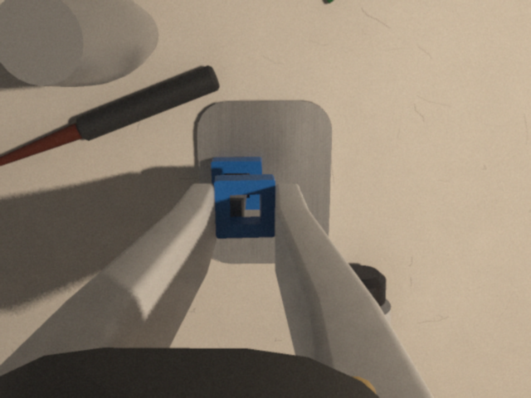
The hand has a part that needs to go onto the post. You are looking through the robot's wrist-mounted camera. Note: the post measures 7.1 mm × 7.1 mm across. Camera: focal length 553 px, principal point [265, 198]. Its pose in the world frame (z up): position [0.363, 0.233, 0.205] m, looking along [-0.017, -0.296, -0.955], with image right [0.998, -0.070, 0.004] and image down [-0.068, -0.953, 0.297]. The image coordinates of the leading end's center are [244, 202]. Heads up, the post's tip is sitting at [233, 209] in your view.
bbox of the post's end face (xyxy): [224, 200, 241, 217]
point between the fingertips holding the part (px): [245, 214]
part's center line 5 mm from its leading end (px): [245, 207]
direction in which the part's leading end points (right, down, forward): [-0.06, -0.29, 0.96]
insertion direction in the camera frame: [0.00, -0.30, 0.95]
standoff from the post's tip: 0.7 mm
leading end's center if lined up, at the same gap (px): [232, 209]
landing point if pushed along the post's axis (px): [244, 201]
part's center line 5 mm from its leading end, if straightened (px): [244, 207]

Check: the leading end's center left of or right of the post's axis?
right

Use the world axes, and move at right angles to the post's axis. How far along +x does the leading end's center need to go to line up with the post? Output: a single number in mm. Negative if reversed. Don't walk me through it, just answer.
-4.0

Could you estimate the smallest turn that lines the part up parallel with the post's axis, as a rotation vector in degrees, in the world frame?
[0, -3, 0]

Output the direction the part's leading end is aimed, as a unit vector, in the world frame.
[-0.05, -0.01, -1.00]

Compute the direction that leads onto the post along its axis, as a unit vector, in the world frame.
[0.00, 0.00, -1.00]

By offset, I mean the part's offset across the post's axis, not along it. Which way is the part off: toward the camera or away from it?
Toward the camera, 2.9 mm.

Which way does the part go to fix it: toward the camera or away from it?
Away from the camera, 2.9 mm.
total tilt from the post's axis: 3°
